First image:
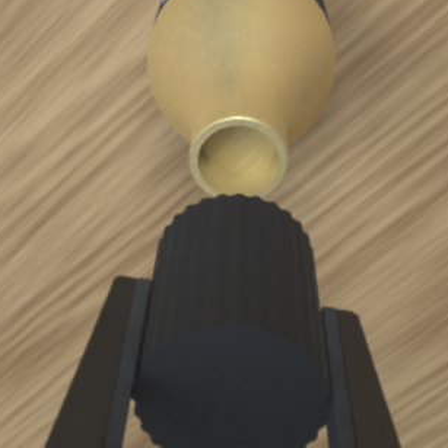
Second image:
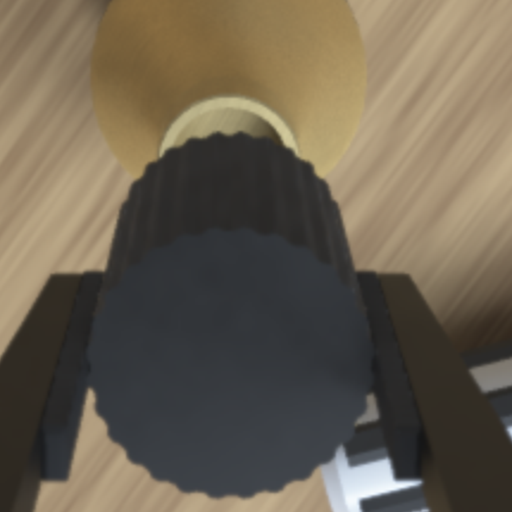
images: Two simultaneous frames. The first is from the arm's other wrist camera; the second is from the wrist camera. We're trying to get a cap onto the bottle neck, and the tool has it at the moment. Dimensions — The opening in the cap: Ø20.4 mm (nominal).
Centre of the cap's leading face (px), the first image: [234, 260]
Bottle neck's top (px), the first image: [238, 162]
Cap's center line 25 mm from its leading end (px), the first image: [231, 380]
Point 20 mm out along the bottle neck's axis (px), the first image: [237, 222]
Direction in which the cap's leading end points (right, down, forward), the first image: [0.03, -0.42, 0.91]
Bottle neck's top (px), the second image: [228, 165]
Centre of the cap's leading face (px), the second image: [229, 242]
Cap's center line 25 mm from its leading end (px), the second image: [230, 346]
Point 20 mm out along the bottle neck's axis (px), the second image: [229, 219]
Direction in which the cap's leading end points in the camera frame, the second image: [0.00, -0.15, 0.99]
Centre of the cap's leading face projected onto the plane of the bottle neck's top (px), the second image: [229, 159]
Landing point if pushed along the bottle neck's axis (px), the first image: [237, 166]
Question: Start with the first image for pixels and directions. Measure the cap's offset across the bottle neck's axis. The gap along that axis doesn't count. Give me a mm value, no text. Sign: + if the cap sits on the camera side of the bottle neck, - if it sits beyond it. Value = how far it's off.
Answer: -0.8
